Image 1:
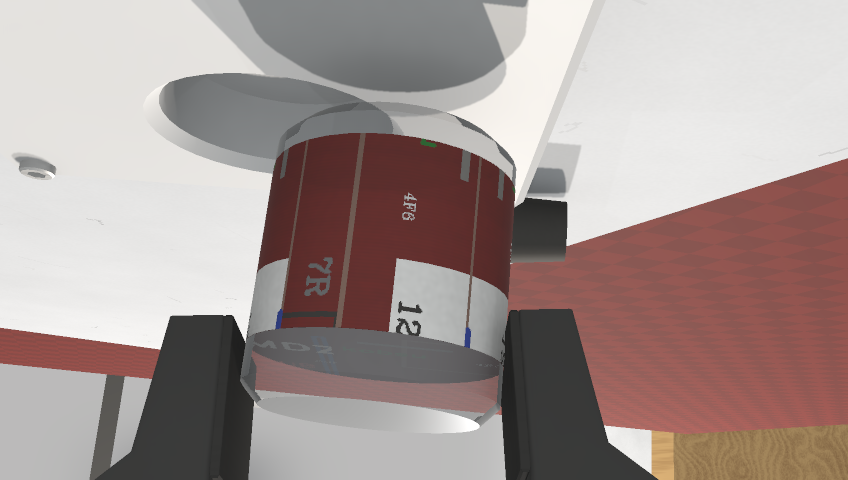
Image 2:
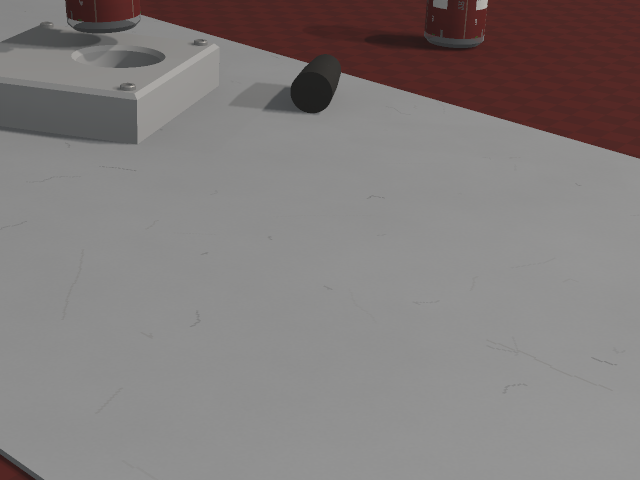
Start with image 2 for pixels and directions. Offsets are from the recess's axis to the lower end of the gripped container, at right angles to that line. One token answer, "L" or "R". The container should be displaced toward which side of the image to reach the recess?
R

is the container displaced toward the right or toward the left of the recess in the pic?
toward the left

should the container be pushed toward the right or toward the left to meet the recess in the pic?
toward the right

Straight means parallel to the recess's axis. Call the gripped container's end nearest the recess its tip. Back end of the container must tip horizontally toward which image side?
Right

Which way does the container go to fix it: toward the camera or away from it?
Toward the camera, 20.0 mm.

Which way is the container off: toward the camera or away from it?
Away from the camera, 20.0 mm.
